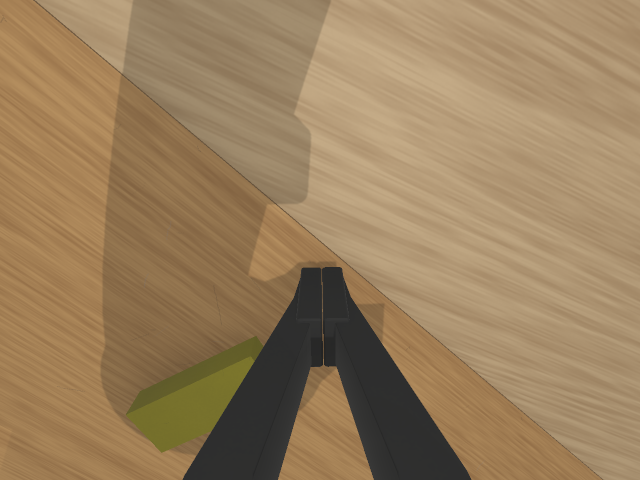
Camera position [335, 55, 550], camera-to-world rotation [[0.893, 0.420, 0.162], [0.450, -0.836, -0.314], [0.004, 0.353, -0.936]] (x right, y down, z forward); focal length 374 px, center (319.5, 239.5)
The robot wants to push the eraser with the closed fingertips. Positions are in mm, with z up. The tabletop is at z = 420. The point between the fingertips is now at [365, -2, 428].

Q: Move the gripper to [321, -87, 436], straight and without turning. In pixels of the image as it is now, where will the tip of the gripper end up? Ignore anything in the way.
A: [126, 421]

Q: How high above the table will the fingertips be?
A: 16 mm

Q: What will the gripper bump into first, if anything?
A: The eraser

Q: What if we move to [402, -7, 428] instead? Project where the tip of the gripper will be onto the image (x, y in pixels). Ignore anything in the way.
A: [402, 335]

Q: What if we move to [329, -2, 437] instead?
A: [224, 255]

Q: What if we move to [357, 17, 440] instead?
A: [325, 245]
